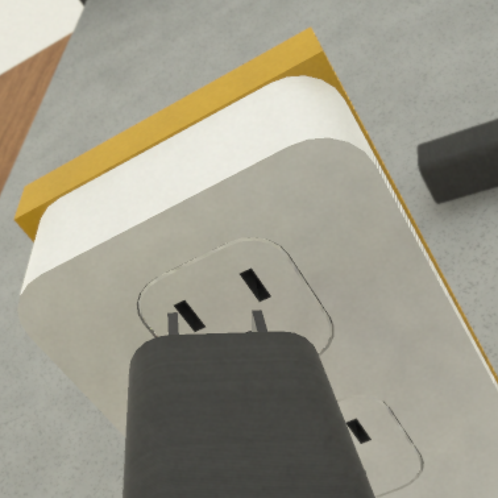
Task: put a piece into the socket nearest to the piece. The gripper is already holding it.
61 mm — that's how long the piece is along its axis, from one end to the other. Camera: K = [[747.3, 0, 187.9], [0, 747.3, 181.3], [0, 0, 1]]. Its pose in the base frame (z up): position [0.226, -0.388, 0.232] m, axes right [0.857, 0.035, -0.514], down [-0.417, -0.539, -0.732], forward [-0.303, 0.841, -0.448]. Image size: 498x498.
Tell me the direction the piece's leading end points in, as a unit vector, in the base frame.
[-0.20, 0.97, -0.17]

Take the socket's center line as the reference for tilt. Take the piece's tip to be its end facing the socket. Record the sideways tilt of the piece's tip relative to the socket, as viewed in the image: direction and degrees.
Left, 2.8°

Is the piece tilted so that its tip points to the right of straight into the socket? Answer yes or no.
no

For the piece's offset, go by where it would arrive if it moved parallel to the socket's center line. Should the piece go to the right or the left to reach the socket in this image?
The right

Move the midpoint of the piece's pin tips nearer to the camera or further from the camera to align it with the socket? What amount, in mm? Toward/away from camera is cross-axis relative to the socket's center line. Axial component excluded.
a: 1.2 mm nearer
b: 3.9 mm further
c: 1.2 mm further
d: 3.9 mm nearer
b

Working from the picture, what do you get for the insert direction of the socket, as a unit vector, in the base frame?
[-0.06, 1.00, 0.00]

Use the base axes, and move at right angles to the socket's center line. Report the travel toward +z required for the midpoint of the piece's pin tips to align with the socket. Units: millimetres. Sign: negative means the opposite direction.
-5.4

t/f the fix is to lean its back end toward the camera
false

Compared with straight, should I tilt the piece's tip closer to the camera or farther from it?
Closer to the camera.

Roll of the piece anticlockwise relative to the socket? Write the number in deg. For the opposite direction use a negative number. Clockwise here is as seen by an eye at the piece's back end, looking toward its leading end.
-30.8

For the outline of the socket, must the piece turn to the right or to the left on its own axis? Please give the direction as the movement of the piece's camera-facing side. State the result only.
left

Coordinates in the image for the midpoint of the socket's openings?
(237, 320)

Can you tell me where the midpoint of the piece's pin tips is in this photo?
(214, 358)

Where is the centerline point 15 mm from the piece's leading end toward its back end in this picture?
(223, 417)

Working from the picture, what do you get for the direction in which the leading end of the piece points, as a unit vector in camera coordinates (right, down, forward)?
[-0.05, -0.31, 0.95]

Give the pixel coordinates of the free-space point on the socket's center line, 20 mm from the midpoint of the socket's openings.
(247, 411)

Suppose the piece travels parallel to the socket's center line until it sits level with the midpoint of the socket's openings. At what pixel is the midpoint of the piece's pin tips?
(210, 305)

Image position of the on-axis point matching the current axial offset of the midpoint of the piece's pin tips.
(242, 374)

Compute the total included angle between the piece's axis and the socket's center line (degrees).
12.5°
